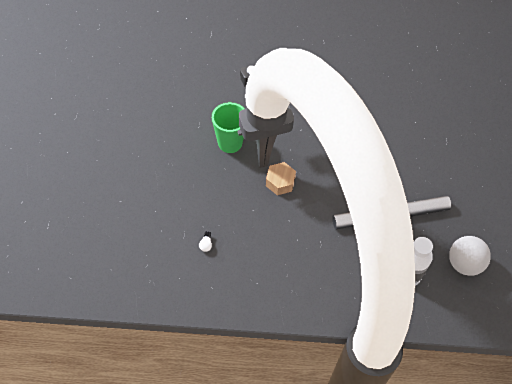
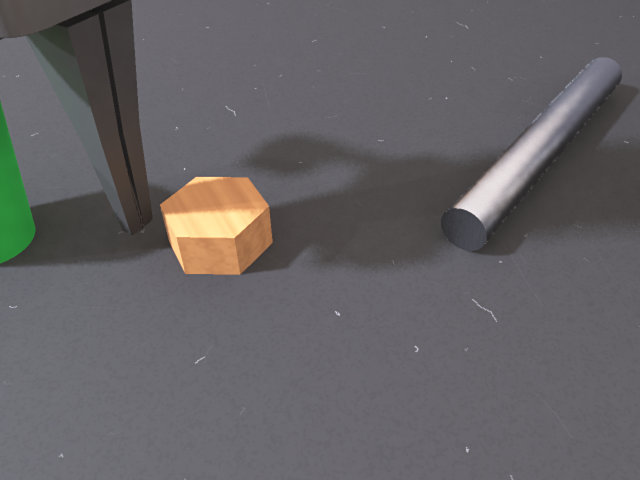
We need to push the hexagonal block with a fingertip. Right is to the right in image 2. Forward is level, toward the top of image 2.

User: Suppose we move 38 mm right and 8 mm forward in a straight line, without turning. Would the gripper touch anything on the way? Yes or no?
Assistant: Yes
